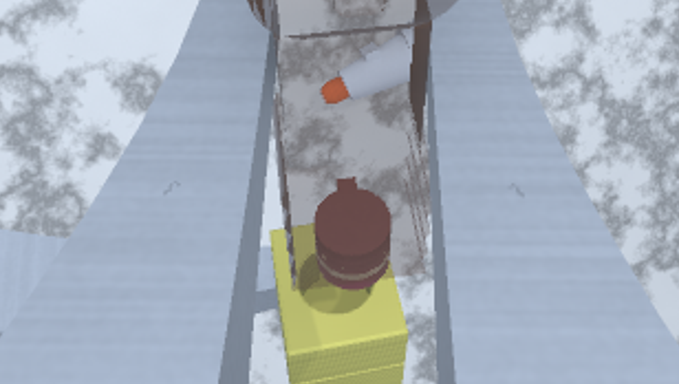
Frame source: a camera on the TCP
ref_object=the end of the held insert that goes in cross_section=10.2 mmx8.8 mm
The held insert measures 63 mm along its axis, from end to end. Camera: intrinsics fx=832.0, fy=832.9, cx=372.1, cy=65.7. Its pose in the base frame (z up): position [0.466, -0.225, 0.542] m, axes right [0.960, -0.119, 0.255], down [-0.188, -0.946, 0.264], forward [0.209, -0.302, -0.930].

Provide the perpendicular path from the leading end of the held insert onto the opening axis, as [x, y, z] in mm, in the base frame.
[-2.1, 0.3, -0.5]
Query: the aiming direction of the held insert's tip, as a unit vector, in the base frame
[0.02, -0.85, -0.52]
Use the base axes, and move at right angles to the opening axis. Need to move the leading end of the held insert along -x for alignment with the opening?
yes
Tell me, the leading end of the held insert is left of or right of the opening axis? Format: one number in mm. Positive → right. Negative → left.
2.2
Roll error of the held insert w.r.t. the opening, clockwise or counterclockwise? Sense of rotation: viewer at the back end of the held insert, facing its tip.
clockwise
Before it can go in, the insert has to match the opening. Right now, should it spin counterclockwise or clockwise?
counterclockwise
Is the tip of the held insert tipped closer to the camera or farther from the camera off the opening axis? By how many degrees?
farther, 2 degrees
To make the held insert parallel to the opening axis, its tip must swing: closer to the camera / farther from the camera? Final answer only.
closer
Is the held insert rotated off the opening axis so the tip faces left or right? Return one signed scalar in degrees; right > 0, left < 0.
1
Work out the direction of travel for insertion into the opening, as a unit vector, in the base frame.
[0.00, -0.87, -0.50]
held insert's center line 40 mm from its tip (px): (349, 44)
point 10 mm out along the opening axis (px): (335, 235)
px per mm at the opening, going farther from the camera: 7.2
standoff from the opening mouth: 2.9 mm
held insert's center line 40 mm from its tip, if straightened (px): (356, 34)
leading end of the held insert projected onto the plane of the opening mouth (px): (353, 278)
